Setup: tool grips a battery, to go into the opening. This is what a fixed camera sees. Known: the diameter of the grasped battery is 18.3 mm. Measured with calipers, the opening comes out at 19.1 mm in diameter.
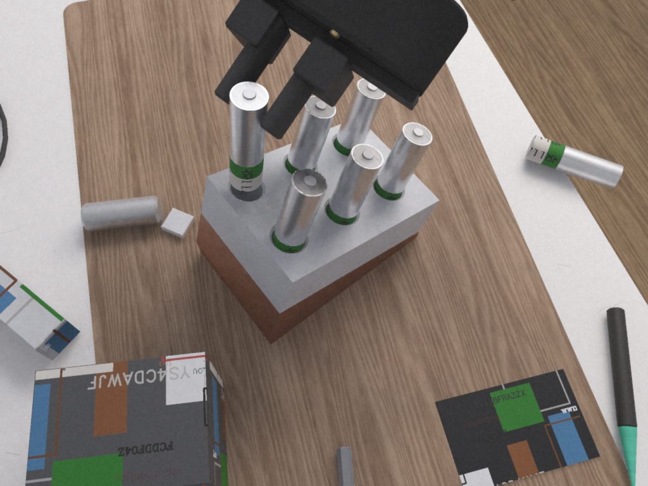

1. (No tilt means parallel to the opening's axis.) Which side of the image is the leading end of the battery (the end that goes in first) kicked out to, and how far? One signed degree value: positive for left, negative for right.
-6°
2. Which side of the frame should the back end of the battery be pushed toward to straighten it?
Right
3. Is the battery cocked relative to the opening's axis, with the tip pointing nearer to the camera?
No
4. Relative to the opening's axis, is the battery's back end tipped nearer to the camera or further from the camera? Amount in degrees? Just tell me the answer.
Nearer, 7°
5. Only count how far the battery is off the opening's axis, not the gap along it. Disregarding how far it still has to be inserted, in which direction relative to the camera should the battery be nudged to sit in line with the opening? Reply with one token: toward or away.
away
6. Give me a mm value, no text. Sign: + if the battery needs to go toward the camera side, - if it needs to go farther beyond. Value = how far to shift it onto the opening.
-3.1
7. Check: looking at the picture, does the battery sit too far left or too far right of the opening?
Too far left
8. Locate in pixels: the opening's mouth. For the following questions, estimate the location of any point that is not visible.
[247, 187]
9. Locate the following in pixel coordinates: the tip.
[245, 178]
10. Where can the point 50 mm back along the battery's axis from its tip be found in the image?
[248, 117]
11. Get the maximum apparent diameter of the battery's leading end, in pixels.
33 px
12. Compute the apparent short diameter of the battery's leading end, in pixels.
26 px
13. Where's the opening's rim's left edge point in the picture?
[230, 182]
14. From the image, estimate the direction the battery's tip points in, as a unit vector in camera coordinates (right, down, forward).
[-0.14, 0.50, 0.85]
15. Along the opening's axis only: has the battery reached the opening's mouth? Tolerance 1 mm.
No
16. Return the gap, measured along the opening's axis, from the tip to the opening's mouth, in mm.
10.1 mm
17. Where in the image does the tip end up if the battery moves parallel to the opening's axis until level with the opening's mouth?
[243, 190]
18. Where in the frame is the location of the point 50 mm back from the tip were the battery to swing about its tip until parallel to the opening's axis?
[261, 112]
